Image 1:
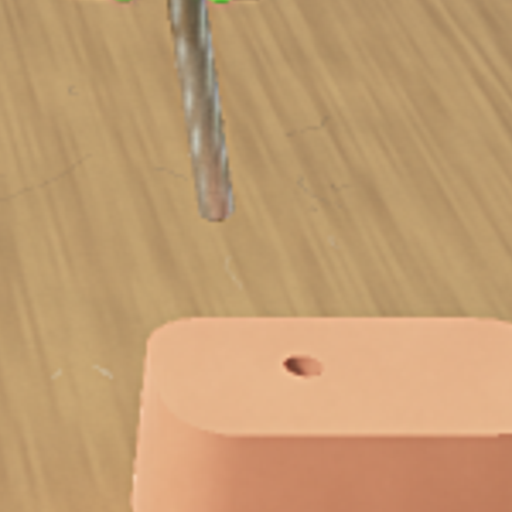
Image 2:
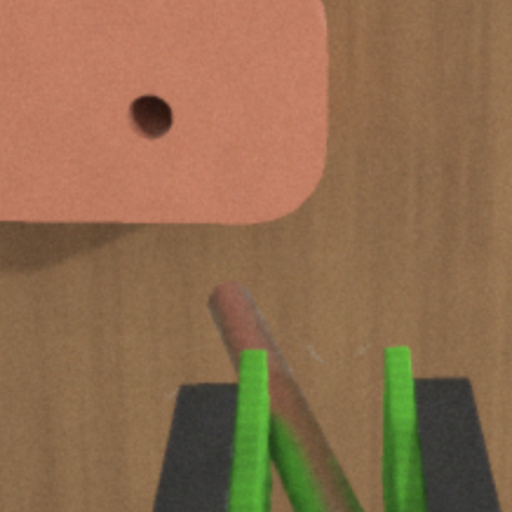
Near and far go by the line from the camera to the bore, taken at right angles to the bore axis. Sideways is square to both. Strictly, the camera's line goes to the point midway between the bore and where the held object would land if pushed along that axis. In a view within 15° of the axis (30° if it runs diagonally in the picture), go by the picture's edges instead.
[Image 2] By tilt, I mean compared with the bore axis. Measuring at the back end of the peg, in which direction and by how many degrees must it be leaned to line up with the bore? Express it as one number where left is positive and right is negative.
+14°

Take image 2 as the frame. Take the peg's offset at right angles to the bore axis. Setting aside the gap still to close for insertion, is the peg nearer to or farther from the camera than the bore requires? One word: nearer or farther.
farther

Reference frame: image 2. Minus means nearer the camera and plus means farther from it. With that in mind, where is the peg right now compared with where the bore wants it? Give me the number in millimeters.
+13.6 mm

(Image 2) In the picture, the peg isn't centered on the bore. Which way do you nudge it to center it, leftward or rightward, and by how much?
Leftward, 16.1 mm
